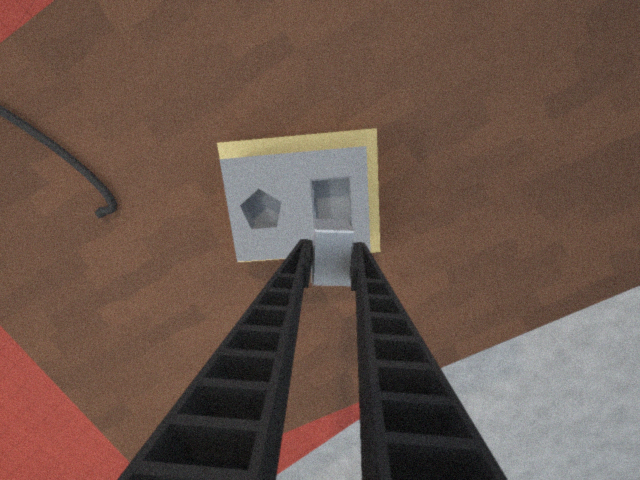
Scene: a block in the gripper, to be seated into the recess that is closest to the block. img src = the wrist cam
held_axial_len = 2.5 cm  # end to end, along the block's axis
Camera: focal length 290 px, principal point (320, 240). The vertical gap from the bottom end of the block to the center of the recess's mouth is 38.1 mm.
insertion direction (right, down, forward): [0.02, -0.27, 0.96]

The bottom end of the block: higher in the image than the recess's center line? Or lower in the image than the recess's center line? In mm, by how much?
lower, 13.2 mm

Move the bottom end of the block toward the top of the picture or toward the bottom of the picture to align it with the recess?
up
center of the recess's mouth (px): (332, 205)

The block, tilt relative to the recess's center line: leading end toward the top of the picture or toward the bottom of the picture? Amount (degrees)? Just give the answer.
0°
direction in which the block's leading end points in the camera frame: [-0.04, -0.27, 0.96]
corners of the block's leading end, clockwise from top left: (314, 219), (345, 220), (342, 265), (312, 264)
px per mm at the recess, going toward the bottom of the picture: 1.6
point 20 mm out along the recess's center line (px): (333, 210)
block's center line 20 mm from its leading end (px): (331, 255)
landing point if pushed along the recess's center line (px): (328, 225)

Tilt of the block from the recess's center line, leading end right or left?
left

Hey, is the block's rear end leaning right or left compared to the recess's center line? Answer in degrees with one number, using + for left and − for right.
-4

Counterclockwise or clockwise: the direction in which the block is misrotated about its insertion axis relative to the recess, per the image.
clockwise

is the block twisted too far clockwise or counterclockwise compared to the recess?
clockwise
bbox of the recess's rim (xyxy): [311, 178, 352, 230]
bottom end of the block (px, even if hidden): (328, 243)
